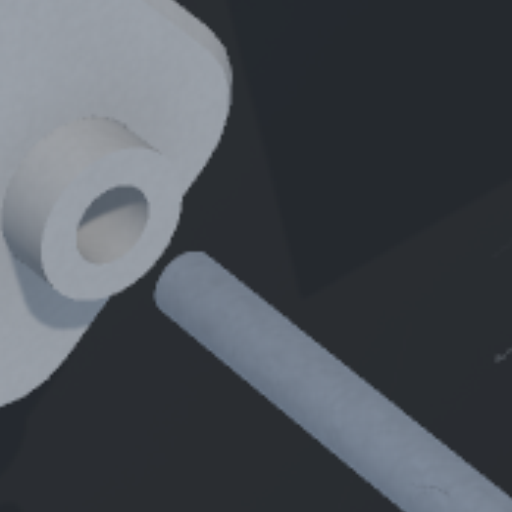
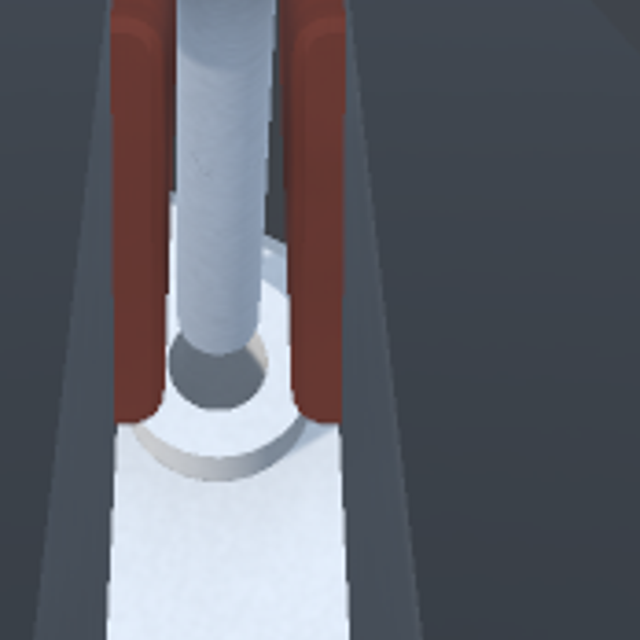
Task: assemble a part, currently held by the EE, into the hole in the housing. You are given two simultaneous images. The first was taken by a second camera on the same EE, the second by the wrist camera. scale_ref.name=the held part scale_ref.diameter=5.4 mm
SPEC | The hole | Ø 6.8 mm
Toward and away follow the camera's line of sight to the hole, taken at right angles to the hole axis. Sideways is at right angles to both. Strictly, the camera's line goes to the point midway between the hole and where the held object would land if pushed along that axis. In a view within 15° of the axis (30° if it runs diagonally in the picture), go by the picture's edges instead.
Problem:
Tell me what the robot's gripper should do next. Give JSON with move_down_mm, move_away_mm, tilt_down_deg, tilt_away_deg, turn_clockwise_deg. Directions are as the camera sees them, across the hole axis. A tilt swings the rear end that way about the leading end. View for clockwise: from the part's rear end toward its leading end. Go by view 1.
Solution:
{"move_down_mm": 0.0, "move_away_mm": 0.0, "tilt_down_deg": -1, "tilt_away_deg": 0, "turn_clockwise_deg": 0}
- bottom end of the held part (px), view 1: (184, 282)
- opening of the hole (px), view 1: (112, 225)
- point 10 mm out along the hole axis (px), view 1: (193, 289)
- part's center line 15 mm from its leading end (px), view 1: (312, 386)
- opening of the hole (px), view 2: (217, 362)
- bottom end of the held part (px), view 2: (218, 314)
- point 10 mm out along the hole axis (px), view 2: (217, 308)
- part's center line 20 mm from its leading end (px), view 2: (221, 195)
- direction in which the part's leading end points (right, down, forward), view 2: [-0.01, 0.54, 0.84]
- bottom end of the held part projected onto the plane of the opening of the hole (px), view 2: (218, 362)
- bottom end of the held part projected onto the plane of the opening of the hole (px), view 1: (112, 225)
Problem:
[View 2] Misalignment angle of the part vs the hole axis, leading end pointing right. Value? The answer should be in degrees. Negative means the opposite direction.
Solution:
-1
